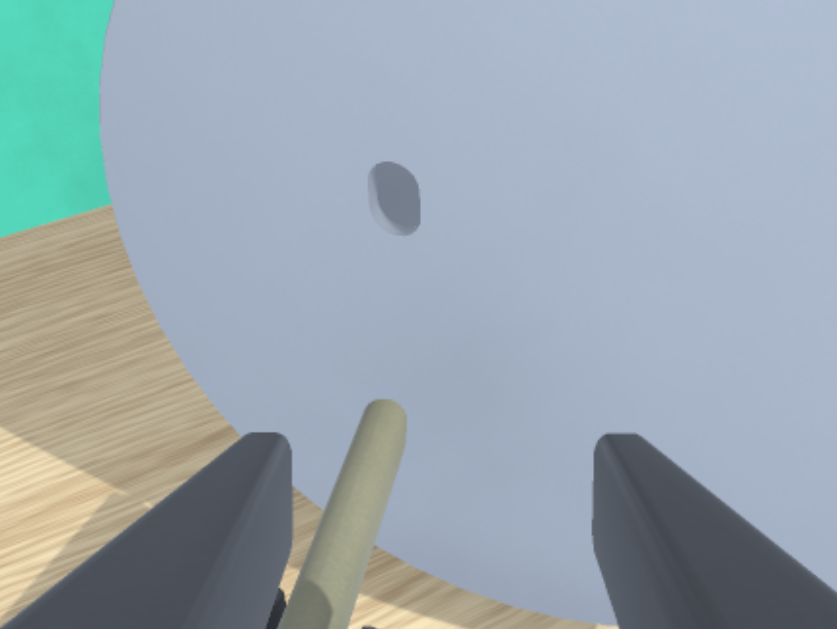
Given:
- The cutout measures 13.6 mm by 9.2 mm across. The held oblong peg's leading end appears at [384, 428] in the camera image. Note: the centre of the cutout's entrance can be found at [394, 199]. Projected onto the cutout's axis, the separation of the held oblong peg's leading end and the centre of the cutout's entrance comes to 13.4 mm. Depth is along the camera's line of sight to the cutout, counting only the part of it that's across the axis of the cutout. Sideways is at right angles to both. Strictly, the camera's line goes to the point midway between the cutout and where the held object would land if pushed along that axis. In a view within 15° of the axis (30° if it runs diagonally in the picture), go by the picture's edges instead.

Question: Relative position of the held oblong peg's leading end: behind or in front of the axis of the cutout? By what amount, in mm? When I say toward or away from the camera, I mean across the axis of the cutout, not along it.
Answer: 29 mm behind

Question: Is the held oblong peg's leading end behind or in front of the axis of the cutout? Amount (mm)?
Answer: 29 mm behind
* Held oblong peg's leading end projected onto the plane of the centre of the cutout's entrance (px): [417, 382]

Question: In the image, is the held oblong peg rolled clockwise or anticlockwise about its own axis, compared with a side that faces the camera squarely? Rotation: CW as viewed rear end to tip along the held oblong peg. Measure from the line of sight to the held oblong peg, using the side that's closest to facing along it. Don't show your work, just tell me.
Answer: Anticlockwise

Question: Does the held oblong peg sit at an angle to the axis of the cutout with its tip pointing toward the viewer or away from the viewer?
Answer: Away
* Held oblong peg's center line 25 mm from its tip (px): [358, 503]
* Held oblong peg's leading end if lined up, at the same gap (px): [356, 241]
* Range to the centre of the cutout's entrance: 21.4 cm

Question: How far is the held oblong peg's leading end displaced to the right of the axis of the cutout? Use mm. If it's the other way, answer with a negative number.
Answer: +22
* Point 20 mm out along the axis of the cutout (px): [336, 263]

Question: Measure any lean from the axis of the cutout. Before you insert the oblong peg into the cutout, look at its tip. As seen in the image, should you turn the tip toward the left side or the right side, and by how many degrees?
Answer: The right side, 6.3 degrees

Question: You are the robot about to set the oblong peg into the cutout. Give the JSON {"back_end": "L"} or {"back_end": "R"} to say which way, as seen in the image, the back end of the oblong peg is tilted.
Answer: {"back_end": "R"}

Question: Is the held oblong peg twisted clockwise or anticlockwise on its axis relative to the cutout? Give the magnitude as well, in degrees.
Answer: 2.4° clockwise

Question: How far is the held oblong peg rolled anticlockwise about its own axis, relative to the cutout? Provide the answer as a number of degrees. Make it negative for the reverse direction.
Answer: -2.4
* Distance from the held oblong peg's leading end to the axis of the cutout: 37 mm
